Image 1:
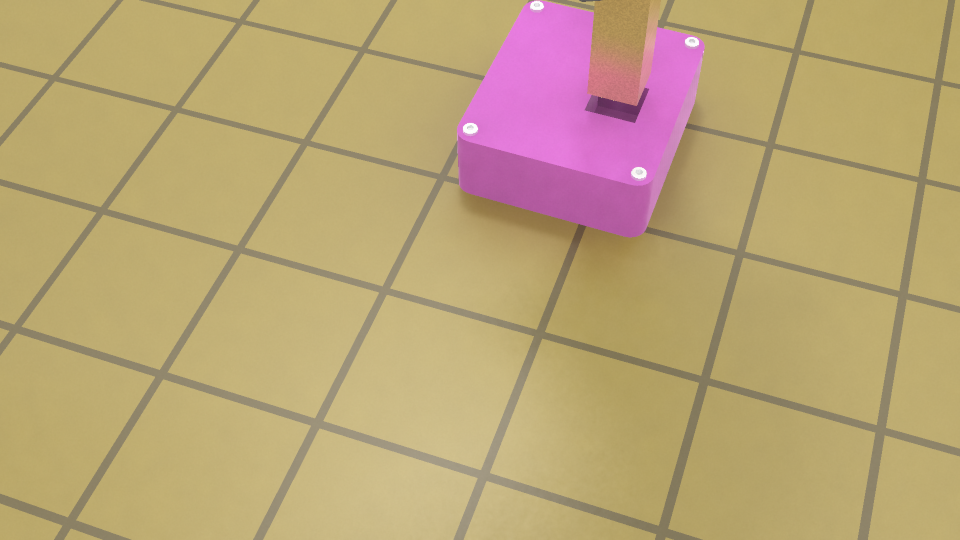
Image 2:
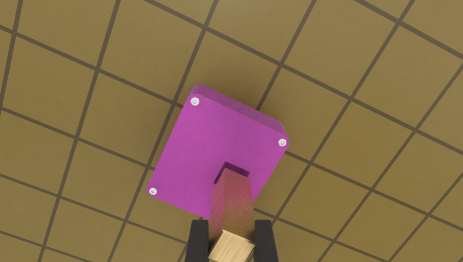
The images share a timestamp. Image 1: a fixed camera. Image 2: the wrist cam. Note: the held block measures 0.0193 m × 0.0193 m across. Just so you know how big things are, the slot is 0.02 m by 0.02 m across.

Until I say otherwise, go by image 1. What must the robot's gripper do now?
It's lined up and straight, so guide it straight in.

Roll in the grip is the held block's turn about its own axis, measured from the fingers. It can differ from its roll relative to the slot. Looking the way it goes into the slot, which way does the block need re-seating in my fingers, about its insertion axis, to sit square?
Counterclockwise

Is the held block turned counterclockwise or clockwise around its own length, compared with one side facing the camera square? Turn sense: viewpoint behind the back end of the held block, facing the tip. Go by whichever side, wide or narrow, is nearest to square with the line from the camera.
Clockwise
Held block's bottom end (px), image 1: [619, 84]
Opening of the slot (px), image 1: [617, 99]
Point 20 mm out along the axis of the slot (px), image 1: [621, 59]
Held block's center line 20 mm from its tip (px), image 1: [623, 44]
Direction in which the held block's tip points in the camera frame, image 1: [0.01, 0.62, 0.78]
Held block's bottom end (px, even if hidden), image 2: [231, 183]
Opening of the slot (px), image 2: [231, 177]
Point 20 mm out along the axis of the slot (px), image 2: [231, 192]
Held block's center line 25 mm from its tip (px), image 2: [231, 204]
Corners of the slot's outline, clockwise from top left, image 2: [225, 161], [250, 172], [237, 193], [213, 183]
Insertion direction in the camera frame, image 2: [0.00, -0.36, 0.93]
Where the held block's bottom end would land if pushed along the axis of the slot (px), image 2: [231, 177]
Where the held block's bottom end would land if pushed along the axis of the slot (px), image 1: [617, 99]

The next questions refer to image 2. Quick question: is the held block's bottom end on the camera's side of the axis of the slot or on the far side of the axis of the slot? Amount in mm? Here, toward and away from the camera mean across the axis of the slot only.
Far side, 0.2 mm
